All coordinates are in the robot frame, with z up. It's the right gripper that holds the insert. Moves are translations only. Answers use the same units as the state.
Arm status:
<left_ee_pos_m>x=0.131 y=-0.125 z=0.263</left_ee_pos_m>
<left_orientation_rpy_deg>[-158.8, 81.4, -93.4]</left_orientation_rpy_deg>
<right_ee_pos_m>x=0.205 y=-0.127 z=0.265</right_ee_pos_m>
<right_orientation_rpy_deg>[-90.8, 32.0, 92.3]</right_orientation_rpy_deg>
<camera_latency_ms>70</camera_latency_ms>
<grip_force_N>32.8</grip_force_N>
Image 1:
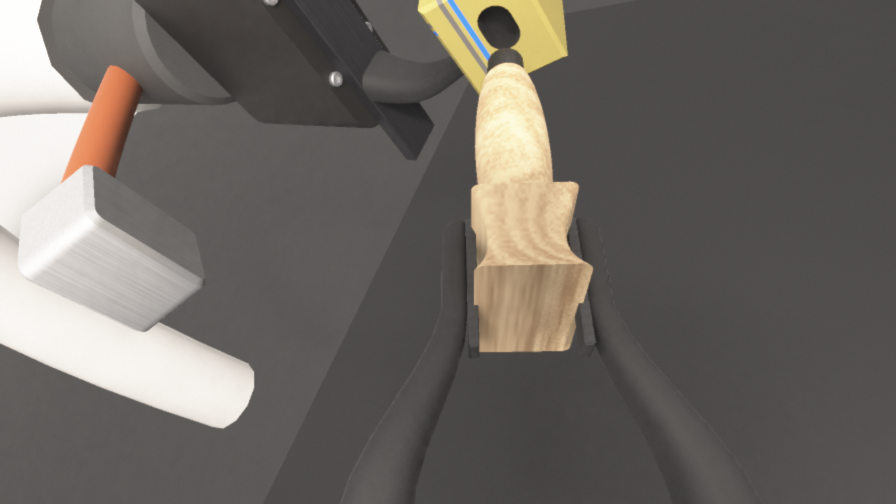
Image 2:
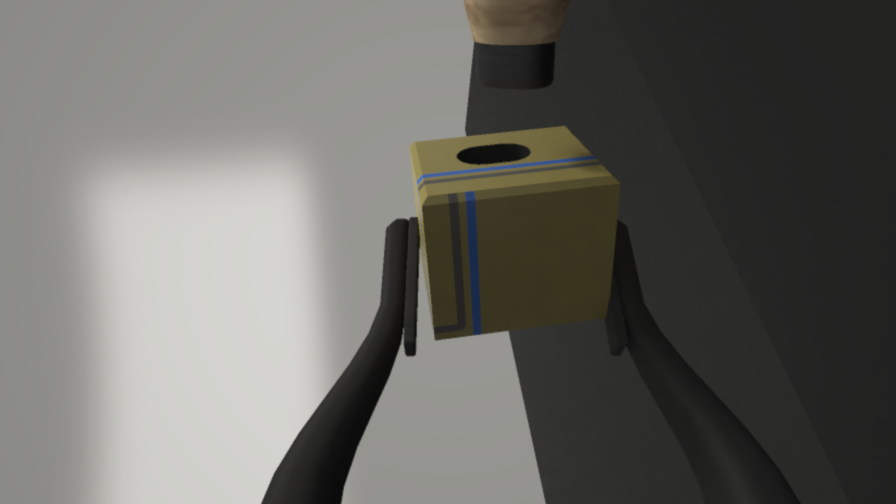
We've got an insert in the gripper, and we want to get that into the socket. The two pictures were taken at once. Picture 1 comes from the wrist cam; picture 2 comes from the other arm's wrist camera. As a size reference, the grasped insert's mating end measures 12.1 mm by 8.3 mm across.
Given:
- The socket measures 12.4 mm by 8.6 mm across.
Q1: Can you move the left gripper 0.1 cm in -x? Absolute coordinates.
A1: x=0.130 y=-0.125 z=0.263
